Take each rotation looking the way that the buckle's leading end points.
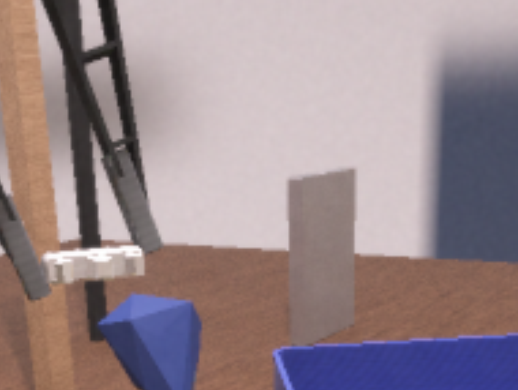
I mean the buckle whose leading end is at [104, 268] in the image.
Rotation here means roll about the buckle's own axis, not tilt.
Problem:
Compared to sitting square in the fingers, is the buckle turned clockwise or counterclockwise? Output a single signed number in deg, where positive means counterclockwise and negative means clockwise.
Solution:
+16.4

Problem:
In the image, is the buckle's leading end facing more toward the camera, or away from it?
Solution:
toward
